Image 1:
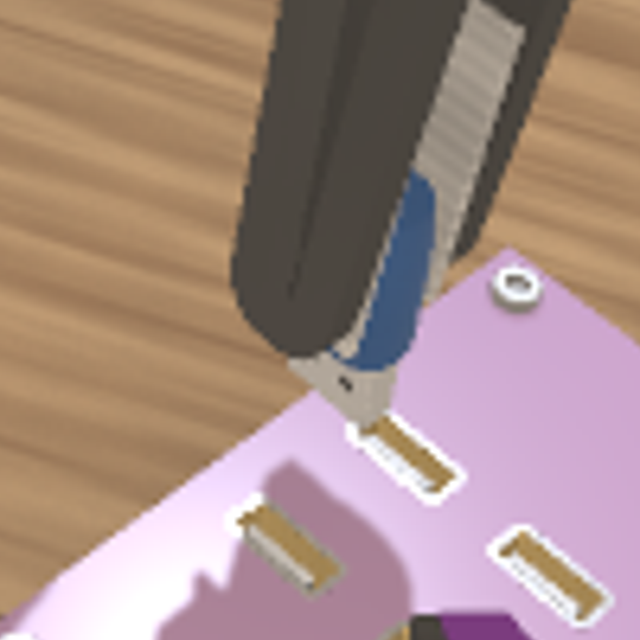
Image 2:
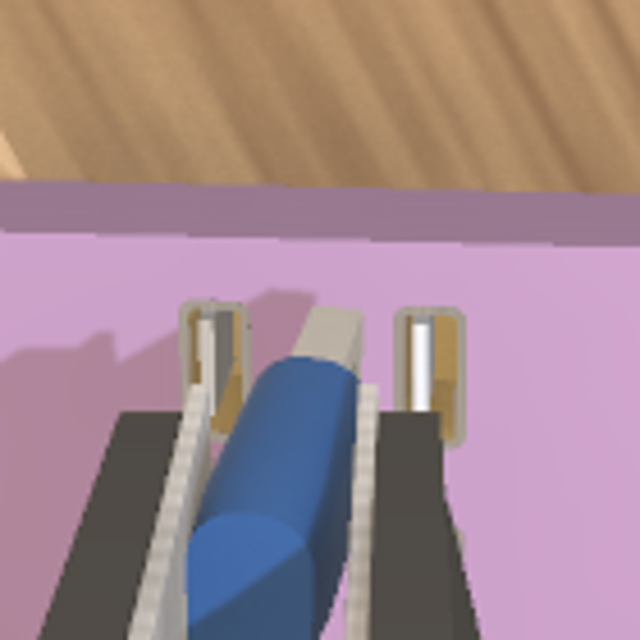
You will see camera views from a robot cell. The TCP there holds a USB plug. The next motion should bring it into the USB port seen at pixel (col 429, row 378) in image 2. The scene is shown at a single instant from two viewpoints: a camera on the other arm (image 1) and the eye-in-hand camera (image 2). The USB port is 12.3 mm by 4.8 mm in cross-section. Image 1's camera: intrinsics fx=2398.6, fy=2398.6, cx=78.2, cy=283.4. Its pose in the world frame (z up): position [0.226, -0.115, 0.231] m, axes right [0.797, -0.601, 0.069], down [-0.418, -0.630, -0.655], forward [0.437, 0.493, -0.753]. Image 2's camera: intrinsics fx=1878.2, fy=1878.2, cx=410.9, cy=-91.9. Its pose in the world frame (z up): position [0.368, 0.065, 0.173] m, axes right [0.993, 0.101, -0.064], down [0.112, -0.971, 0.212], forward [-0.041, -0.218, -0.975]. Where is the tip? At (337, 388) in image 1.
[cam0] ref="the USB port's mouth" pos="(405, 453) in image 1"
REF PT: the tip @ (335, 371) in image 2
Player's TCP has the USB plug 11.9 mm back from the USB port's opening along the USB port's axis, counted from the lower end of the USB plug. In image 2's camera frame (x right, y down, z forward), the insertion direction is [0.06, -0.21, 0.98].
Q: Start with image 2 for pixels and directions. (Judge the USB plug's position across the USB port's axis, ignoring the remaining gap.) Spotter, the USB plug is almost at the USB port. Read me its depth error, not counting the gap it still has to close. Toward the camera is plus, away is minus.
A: +5.0 mm

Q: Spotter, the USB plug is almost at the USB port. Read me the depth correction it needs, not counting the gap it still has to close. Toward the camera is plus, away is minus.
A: -5.0 mm

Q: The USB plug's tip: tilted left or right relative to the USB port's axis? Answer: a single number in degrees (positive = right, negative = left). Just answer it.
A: 4

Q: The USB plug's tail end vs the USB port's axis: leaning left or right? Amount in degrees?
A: Left, 4°

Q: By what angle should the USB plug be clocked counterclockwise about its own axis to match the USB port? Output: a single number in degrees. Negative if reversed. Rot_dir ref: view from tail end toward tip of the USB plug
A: 2

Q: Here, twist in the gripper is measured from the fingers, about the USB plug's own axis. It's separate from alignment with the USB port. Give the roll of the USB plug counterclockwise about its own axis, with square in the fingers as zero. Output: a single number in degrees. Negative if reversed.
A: -2
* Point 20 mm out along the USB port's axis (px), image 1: (437, 343)
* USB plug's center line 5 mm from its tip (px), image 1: (342, 361)
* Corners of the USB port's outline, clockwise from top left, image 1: (352, 431), (380, 410), (459, 476), (431, 498)
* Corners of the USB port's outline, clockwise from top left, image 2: (403, 315), (456, 316), (455, 440), (403, 438)
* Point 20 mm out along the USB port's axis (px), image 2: (416, 490)
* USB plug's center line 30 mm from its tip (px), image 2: (262, 564)
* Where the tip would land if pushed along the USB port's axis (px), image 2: (349, 312)
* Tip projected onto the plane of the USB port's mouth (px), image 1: (322, 453)

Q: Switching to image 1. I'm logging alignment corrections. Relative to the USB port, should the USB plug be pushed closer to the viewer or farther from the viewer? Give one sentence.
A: It should be pushed farther from the viewer.
